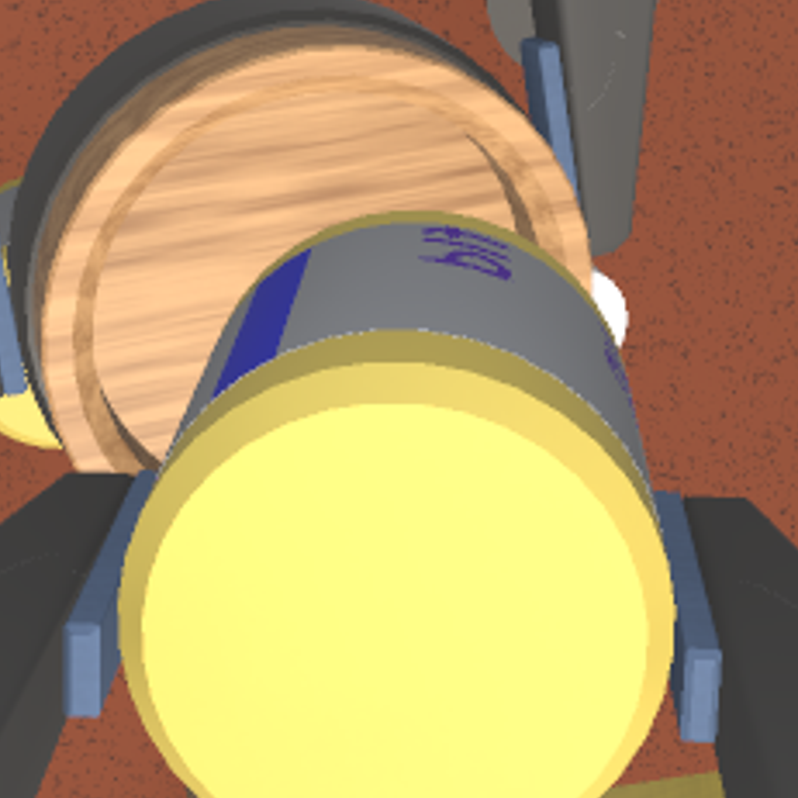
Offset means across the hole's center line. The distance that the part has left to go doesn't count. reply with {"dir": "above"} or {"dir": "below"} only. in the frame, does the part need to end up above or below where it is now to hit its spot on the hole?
{"dir": "above"}
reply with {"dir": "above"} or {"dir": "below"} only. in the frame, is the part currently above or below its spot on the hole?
{"dir": "below"}
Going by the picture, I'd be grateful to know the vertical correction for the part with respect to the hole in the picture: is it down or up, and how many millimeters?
Up, 3 mm
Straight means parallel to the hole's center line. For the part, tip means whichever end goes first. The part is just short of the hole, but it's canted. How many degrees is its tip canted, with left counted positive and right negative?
-19°
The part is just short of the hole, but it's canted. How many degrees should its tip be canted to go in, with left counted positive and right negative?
+19°
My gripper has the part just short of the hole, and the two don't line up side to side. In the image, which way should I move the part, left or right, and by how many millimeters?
Left, 4 mm
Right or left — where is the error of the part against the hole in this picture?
Right
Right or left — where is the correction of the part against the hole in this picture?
Left
